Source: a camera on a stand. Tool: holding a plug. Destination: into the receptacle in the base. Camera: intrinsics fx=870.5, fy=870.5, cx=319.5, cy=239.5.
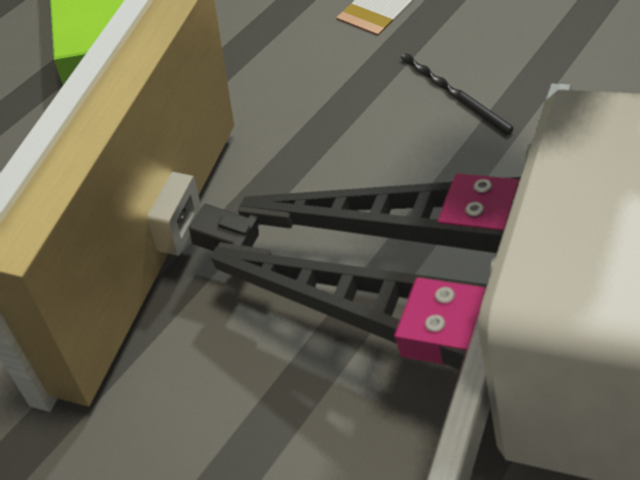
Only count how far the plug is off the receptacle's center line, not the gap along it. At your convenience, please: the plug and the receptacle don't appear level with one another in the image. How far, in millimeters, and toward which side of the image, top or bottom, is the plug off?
Toward the bottom, 1.3 mm
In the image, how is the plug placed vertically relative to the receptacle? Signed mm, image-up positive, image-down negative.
-1.3 mm
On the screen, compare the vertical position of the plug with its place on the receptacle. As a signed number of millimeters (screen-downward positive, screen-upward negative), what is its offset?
+1.3 mm
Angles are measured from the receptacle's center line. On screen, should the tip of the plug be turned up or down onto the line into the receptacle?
down
